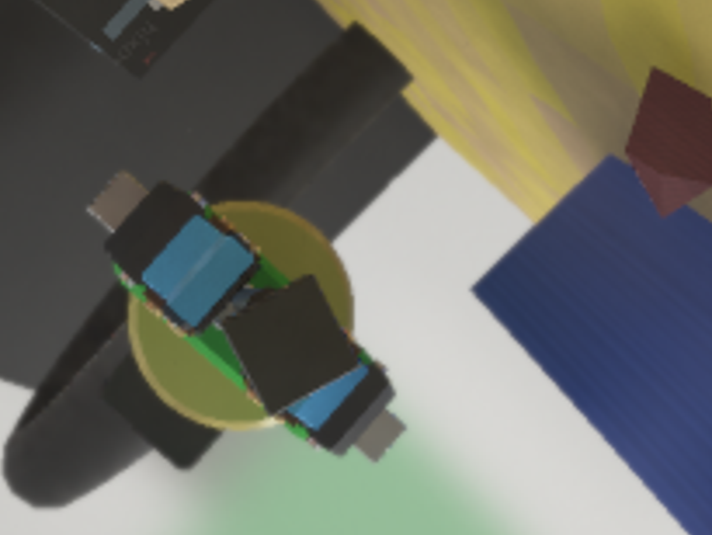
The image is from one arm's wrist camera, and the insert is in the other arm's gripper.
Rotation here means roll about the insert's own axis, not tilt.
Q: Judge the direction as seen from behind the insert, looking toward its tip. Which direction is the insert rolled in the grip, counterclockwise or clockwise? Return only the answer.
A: counterclockwise
